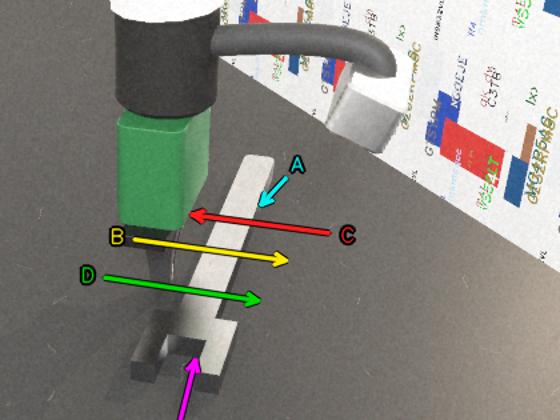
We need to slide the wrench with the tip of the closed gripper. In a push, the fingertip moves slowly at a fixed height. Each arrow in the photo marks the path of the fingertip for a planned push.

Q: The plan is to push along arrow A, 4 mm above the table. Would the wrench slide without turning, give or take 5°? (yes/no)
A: yes
